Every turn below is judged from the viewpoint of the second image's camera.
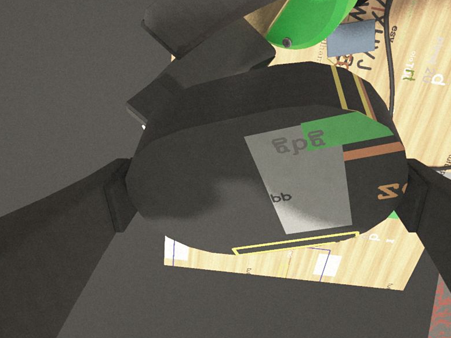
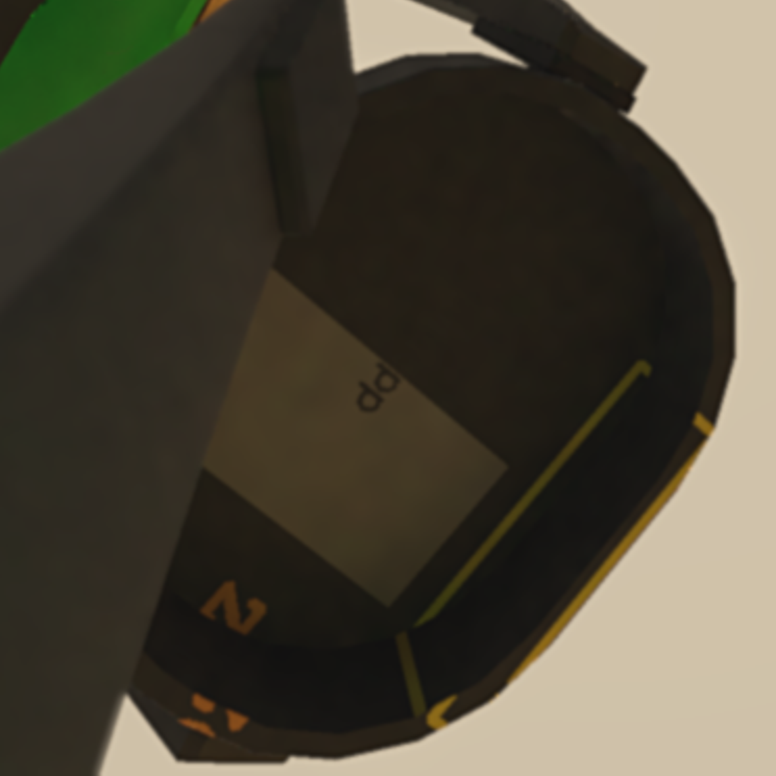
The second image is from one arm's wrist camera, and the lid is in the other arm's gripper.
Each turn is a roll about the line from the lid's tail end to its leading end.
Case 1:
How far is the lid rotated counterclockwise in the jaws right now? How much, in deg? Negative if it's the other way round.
-15
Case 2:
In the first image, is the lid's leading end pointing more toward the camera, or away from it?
away
